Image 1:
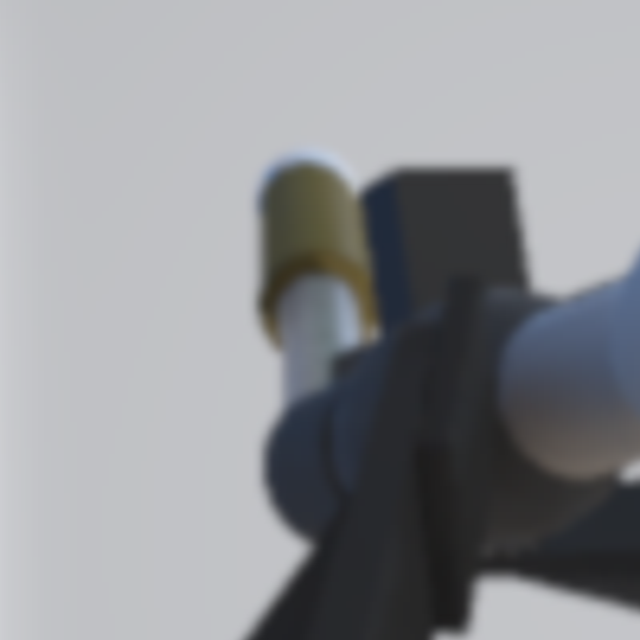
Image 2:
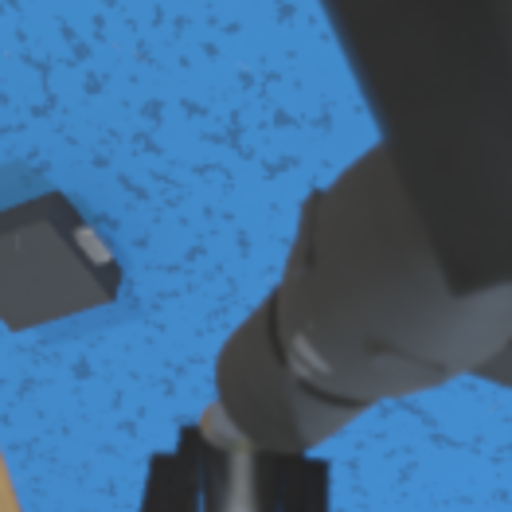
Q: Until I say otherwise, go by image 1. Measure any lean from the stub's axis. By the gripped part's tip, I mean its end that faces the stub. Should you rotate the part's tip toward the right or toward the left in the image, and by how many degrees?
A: Toward the right, 23°

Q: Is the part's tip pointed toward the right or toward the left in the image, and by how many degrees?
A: Toward the left, 23°

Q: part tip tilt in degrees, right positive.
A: -23

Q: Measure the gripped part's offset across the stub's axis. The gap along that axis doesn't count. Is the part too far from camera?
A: No

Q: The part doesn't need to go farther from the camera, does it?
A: Yes, it does.

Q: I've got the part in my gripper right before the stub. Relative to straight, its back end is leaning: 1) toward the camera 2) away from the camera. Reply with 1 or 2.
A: 1

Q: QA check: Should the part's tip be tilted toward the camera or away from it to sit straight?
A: The tip should be tilted 25° toward the camera.

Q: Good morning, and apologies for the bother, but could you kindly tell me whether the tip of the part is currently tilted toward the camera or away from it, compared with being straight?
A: Away
